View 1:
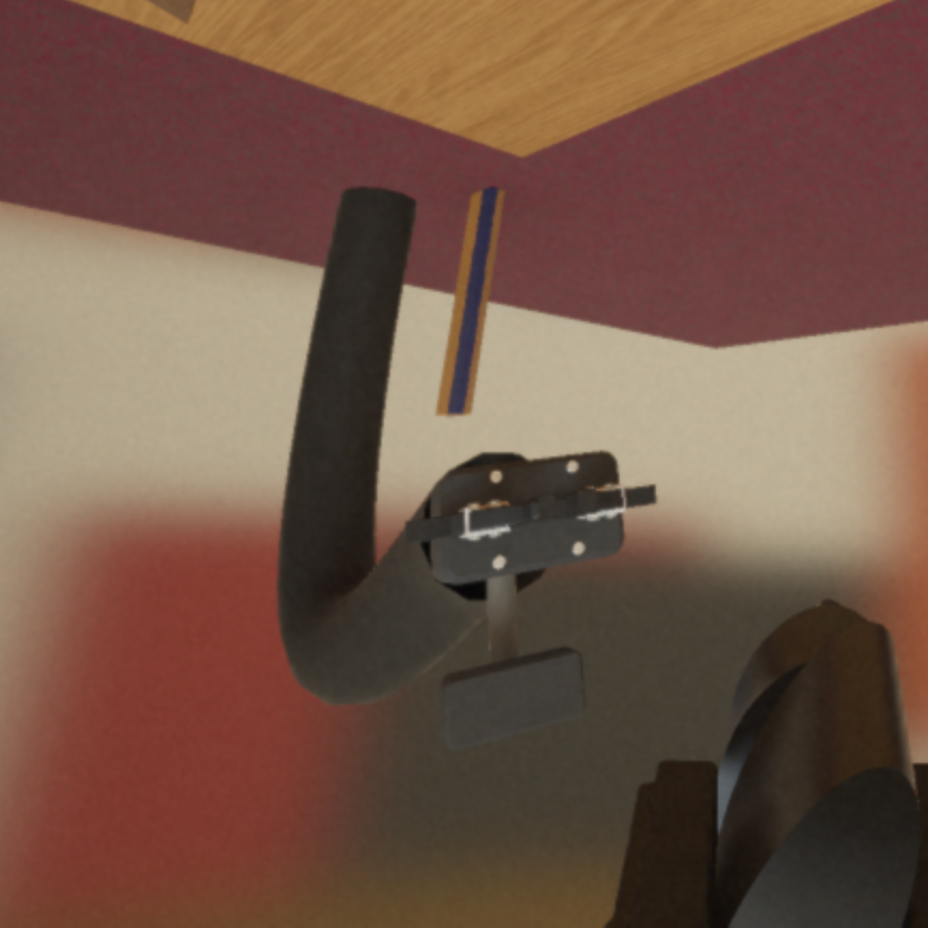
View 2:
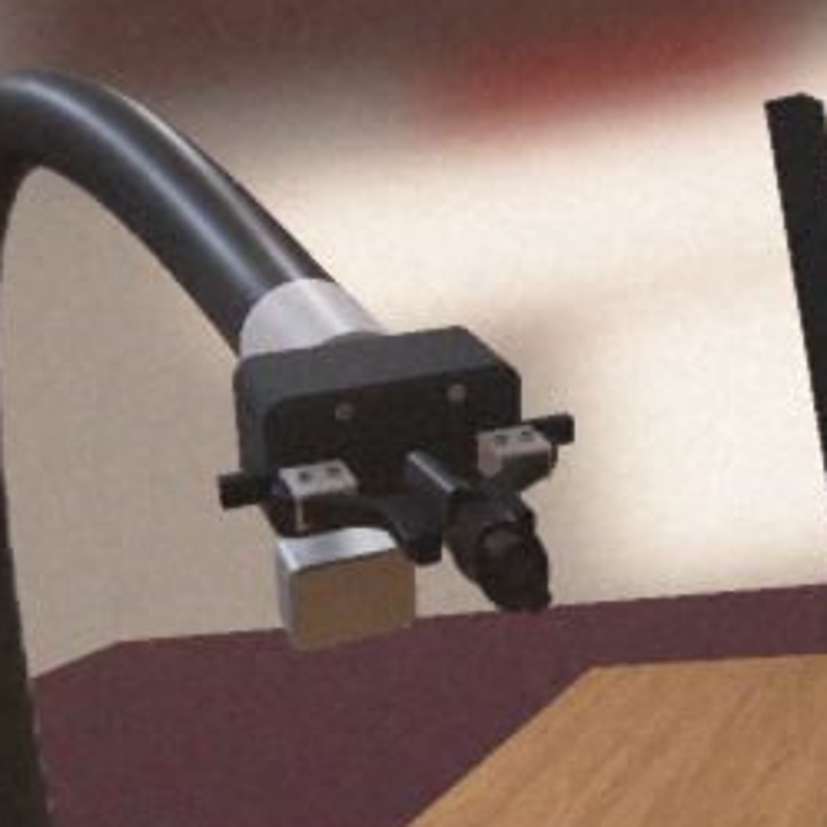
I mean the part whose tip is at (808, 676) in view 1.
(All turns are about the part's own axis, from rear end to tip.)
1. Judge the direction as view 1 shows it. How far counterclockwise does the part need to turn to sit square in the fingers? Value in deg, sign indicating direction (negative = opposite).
27
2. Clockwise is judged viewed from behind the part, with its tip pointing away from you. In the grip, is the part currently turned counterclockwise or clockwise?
clockwise
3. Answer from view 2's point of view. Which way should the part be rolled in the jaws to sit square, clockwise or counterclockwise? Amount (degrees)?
clockwise, 27°
